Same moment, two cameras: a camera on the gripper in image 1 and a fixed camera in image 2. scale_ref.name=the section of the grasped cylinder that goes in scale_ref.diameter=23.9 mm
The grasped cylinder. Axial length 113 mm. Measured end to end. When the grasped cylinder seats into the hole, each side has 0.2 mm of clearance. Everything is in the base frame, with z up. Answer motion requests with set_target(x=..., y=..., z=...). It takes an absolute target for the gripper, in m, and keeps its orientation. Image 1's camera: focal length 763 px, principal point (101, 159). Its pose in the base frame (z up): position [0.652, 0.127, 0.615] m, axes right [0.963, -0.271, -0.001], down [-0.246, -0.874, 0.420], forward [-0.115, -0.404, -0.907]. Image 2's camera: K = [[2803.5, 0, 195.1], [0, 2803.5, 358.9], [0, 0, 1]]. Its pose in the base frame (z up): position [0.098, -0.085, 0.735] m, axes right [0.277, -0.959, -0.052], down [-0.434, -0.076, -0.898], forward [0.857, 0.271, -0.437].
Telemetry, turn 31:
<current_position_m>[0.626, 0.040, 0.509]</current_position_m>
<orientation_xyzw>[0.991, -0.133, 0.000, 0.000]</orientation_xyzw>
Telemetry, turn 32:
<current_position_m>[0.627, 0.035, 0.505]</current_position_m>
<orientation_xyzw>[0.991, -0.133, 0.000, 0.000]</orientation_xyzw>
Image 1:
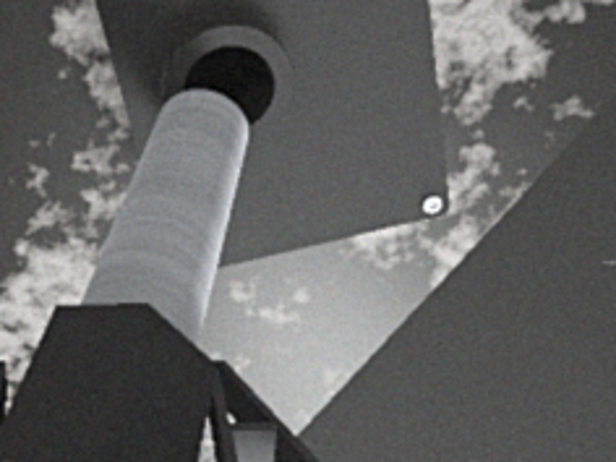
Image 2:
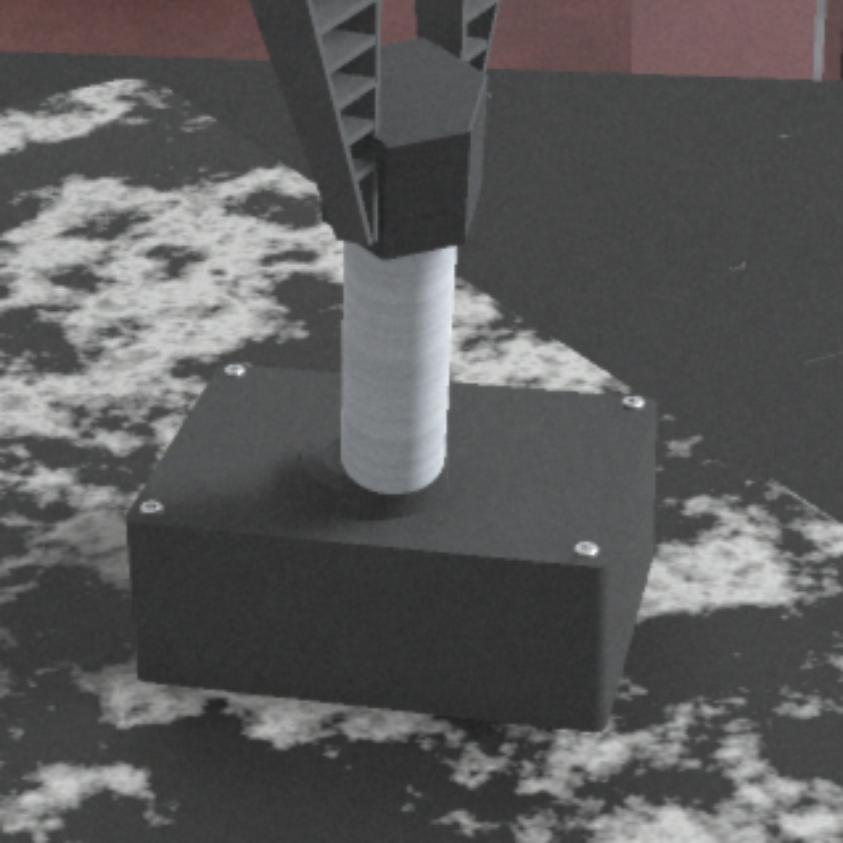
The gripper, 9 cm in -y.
set_target(x=0.627, y=-0.055, z=0.505)
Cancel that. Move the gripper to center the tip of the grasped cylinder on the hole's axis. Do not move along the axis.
set_target(x=0.636, y=0.042, z=0.505)
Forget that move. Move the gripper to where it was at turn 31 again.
set_target(x=0.626, y=0.040, z=0.509)
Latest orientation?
[0.991, -0.133, 0.000, 0.000]
